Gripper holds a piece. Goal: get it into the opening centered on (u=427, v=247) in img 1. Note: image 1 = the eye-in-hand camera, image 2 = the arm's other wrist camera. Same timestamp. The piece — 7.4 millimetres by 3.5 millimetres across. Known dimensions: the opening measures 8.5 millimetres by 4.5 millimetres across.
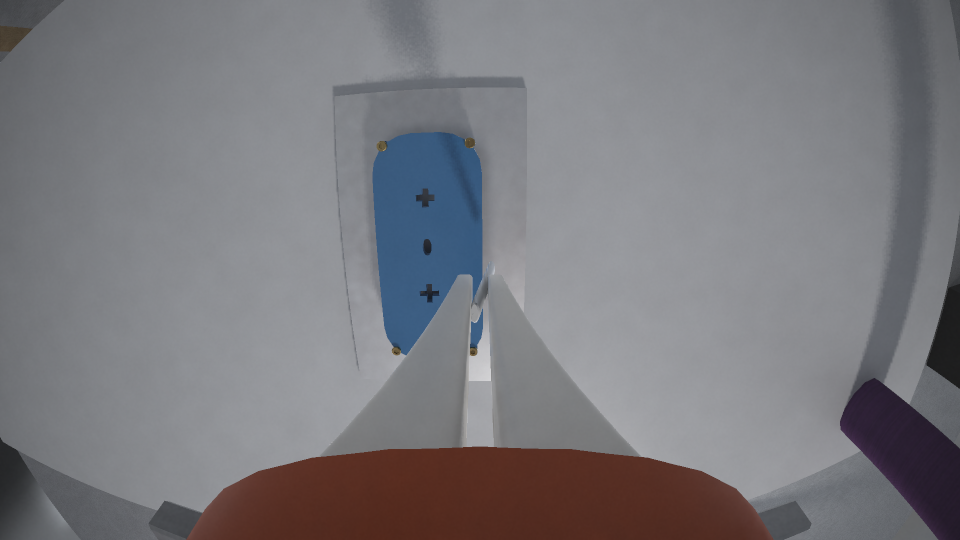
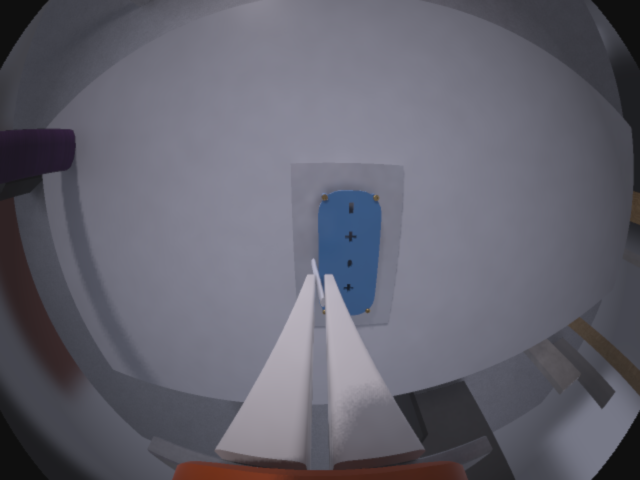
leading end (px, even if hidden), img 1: (491, 268)
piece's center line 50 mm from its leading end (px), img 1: (477, 306)
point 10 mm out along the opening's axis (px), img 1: (424, 252)
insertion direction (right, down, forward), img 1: [0.00, -0.30, 0.95]
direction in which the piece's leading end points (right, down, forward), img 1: [0.13, -0.27, 0.96]
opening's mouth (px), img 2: (349, 264)
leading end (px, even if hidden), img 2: (313, 262)
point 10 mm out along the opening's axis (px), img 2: (351, 268)
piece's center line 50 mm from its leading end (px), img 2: (321, 296)
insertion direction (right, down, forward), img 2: [0.00, -0.30, 0.96]
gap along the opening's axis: 12.8 mm
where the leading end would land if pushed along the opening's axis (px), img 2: (313, 256)
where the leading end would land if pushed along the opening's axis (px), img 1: (490, 260)

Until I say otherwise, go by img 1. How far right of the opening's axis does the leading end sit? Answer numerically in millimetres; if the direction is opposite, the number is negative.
32.1

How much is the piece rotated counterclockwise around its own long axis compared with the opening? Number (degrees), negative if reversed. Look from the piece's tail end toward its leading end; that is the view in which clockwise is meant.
0

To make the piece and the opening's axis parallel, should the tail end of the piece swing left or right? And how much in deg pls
right, 8°

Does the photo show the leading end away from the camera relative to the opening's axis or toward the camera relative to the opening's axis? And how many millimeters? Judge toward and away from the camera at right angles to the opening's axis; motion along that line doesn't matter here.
away, 0.9 mm
